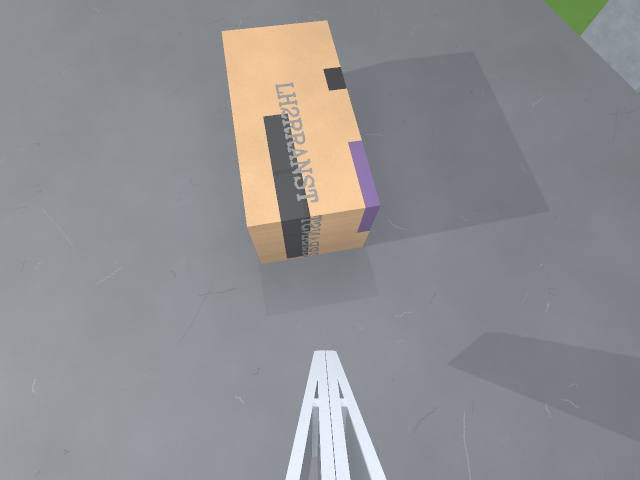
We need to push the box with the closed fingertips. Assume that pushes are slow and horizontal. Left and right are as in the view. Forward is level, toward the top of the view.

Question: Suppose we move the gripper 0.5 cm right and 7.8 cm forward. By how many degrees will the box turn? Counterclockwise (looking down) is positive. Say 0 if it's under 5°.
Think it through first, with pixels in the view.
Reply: The push goes from [324, 366] to [335, 184].
In the view, it goes mostly up.
The center of mass is at [294, 142]. Projected to the push's height, it's at [293, 127].
The push's line passes right of the center of mass.
Pushing up, right of the center of mass, turns it counterclockwise.
Answer: 8

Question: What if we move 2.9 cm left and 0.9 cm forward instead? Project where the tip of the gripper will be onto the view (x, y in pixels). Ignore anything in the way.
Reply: [248, 342]

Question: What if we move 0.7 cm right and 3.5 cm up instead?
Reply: [355, 363]

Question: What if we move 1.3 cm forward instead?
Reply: [324, 330]

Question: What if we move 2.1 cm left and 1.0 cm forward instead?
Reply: [270, 339]

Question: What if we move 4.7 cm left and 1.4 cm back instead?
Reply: [192, 408]
